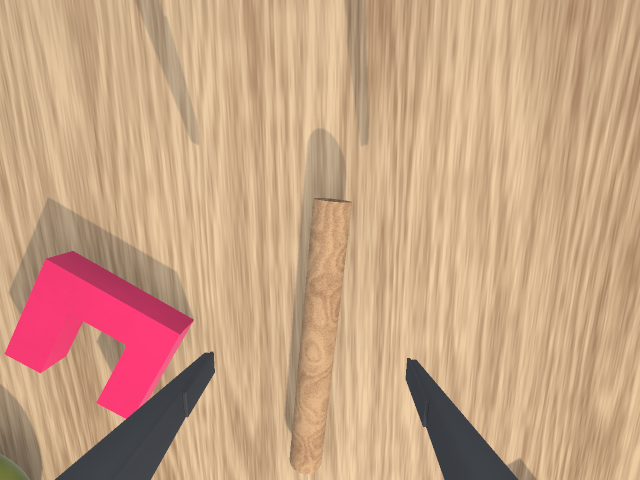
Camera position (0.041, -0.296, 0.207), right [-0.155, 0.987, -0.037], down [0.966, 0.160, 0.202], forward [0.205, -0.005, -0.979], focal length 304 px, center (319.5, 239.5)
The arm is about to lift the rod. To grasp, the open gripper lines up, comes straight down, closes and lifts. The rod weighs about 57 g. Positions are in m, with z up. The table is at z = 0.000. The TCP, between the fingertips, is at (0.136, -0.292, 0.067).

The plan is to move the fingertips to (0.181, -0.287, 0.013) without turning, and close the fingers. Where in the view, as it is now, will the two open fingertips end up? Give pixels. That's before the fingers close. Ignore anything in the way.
(244, 373) and (381, 378)

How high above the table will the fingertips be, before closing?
0.013 m

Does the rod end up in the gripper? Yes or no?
Yes
